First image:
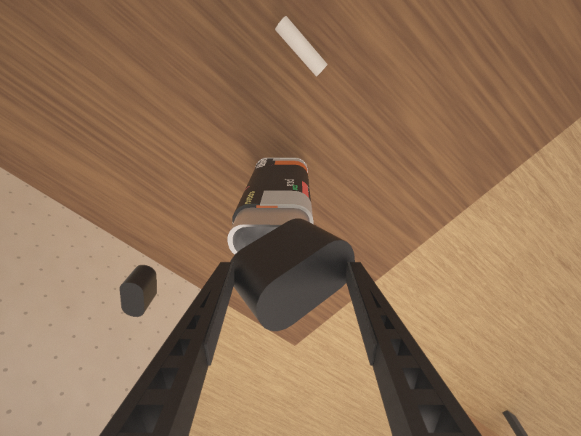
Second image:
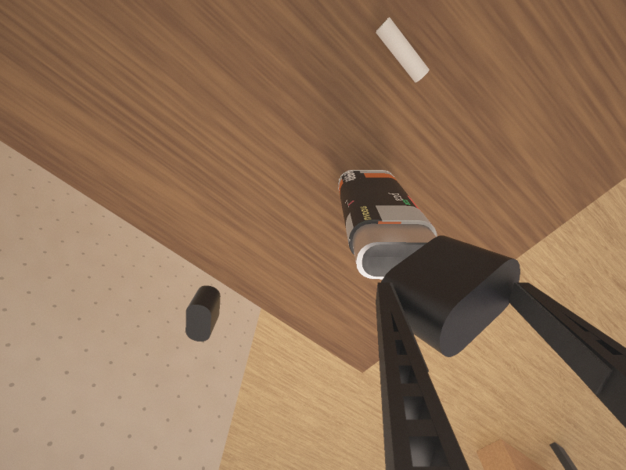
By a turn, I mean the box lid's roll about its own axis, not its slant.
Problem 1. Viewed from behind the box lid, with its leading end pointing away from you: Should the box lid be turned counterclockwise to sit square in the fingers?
no

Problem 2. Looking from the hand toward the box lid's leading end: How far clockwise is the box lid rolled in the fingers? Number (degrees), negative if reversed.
-20

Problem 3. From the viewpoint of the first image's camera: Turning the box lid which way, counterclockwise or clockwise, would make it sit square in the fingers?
clockwise

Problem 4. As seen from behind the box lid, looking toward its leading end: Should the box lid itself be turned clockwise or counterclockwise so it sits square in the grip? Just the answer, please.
clockwise
